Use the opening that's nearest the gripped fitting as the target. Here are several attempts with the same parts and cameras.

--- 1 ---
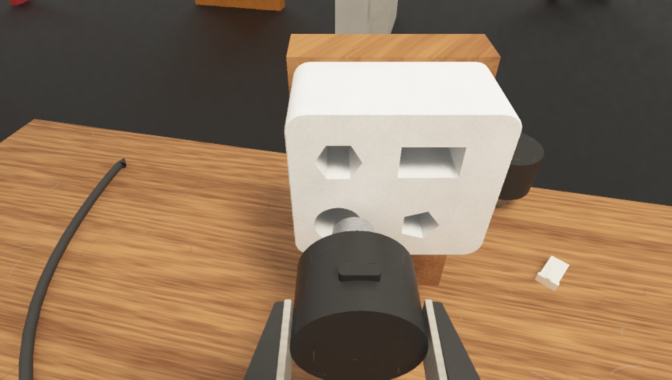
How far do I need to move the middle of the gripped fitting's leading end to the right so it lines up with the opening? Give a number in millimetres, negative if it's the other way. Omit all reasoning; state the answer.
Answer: -5.8

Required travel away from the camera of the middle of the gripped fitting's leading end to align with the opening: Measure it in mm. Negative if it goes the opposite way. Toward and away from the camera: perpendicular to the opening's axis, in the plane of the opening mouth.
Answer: 0.2
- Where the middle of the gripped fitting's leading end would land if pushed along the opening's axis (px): [353, 224]
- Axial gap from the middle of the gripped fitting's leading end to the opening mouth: 3.9 mm

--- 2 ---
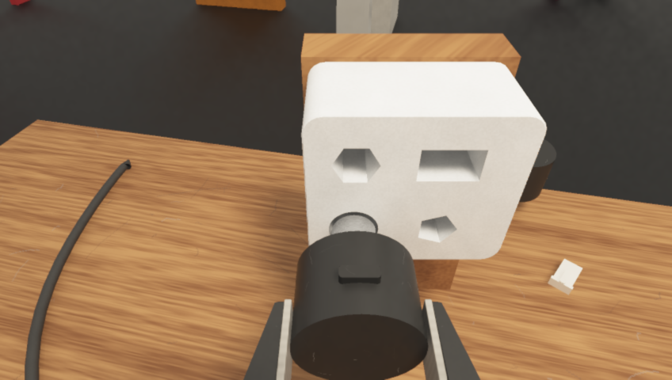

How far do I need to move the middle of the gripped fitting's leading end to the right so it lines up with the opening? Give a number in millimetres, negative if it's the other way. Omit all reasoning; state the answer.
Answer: 0.0

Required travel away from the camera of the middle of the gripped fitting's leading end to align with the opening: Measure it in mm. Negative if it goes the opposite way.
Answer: 0.0
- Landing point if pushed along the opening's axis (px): [353, 229]
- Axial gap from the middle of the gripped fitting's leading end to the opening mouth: 0.1 mm

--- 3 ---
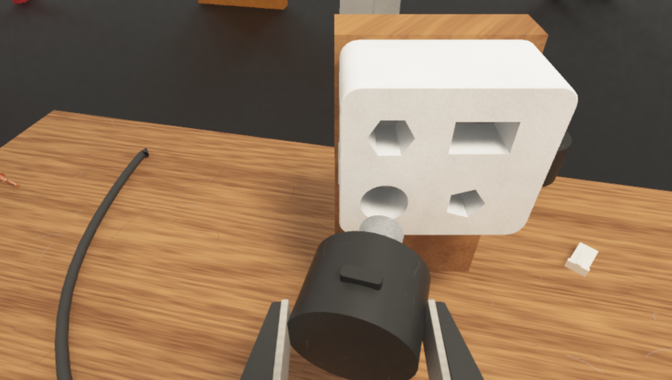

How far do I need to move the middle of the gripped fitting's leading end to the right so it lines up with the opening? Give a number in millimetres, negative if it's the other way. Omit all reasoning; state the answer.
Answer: 1.8

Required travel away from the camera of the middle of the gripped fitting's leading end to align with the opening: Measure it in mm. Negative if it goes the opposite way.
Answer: -2.7
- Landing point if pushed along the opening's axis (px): [379, 209]
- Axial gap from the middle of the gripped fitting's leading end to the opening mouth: 10.8 mm
